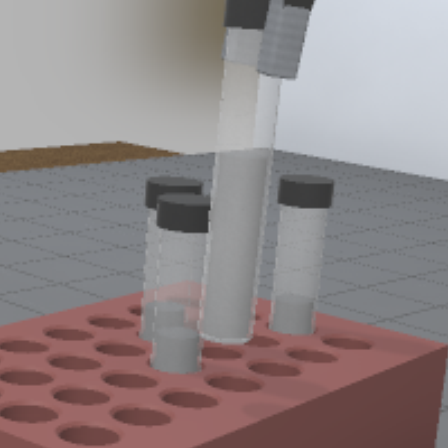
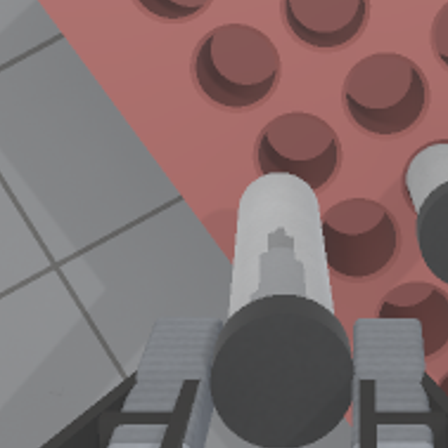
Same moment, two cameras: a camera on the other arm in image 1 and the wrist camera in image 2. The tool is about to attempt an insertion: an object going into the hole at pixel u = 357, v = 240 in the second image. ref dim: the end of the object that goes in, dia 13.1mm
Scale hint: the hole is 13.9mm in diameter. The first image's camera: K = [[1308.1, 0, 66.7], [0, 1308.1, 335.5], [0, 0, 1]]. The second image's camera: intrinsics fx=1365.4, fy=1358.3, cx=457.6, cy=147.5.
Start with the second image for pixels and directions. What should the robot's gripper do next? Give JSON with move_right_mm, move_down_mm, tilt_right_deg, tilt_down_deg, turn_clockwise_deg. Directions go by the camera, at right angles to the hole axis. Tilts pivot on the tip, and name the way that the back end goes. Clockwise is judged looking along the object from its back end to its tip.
{"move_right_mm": 13.4, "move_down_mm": 9.3, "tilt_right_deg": -2, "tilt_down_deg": -2, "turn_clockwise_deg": 0}
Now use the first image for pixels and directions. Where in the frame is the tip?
x=224, y=337
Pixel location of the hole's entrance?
x=234, y=381
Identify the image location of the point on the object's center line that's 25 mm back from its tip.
x=235, y=235
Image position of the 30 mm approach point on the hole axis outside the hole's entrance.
x=244, y=267
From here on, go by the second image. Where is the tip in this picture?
x=278, y=209
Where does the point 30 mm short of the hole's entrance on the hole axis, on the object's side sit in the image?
x=363, y=284
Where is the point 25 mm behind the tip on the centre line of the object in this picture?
x=279, y=249
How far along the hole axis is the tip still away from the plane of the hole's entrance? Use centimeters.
1.60 cm
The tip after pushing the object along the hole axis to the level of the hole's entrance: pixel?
x=281, y=191
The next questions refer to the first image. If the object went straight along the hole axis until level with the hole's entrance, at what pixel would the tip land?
x=218, y=400
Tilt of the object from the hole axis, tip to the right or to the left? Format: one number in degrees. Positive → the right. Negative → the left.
-1
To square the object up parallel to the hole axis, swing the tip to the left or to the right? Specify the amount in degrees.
Right, 1°
